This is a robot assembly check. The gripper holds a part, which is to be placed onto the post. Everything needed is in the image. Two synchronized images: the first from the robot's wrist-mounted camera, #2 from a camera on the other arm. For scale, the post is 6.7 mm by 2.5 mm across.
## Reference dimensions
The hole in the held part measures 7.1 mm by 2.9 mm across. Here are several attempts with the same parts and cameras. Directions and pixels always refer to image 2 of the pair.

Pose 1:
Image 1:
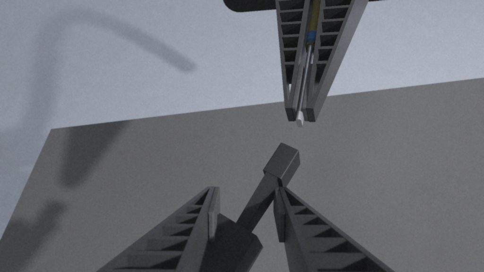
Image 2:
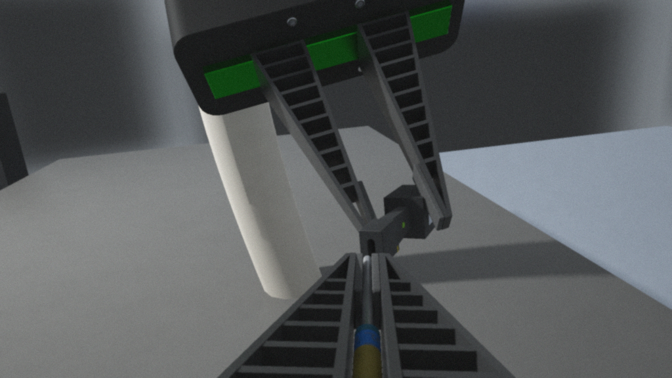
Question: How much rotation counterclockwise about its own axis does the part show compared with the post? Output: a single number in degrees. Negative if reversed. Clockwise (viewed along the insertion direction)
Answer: -4.6
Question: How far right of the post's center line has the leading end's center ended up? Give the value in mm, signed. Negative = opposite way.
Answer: 1.4
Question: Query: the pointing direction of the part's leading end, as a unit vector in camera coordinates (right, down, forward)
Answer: [-0.42, 0.21, -0.88]

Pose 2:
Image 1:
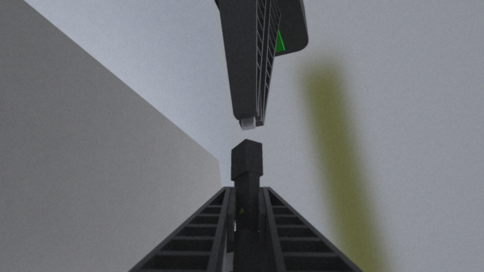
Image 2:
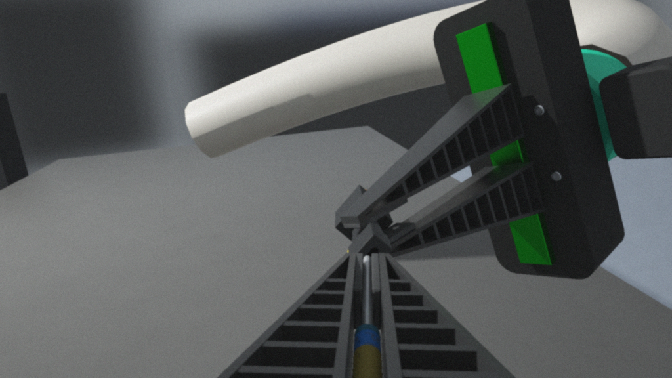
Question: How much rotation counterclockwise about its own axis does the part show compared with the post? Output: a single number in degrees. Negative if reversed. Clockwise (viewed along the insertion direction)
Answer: 40.8
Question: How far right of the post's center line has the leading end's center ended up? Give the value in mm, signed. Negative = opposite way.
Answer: 1.2
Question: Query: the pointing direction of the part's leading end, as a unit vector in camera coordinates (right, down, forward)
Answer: [0.00, 0.19, -0.98]

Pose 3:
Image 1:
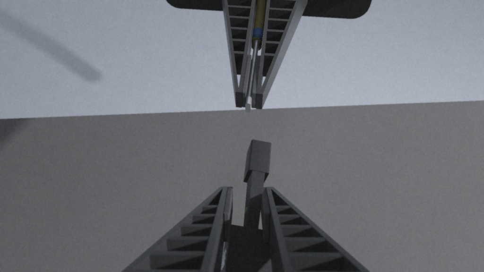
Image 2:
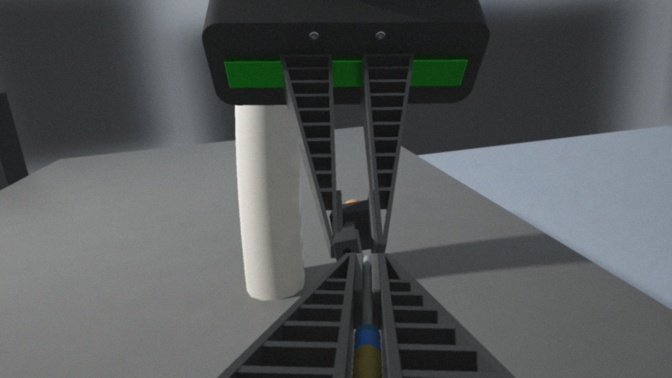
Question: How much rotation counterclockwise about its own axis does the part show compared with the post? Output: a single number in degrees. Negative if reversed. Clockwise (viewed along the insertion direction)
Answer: -10.1
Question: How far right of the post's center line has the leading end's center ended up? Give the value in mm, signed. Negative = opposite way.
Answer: -6.6
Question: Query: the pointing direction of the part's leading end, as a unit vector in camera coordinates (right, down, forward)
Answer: [-0.07, 0.14, -0.99]
